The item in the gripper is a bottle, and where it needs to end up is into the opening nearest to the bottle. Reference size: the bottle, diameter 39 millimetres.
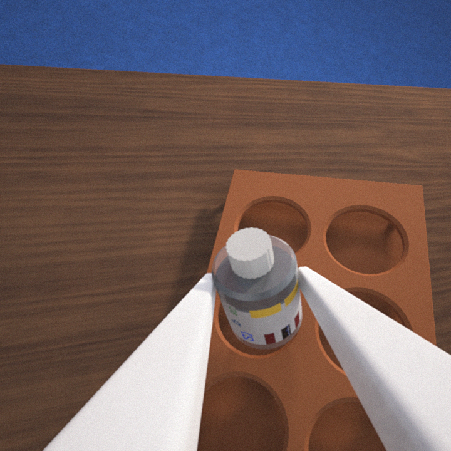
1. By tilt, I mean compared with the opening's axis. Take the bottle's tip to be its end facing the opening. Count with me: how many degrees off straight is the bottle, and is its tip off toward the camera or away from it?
16 degrees, toward the camera.
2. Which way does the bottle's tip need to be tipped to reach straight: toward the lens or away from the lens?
Away from the lens, by 16°.
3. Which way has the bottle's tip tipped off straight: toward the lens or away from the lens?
Toward the lens, by 16°.
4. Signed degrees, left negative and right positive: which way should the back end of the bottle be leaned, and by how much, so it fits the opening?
+4°
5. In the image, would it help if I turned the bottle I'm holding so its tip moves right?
No
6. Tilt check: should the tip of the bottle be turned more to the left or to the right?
left
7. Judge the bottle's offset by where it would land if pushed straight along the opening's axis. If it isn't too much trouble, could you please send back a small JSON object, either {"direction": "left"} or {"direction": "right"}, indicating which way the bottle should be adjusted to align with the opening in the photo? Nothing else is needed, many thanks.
{"direction": "left"}
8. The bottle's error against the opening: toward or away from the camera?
Toward
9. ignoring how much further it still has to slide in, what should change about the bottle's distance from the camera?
make it farther
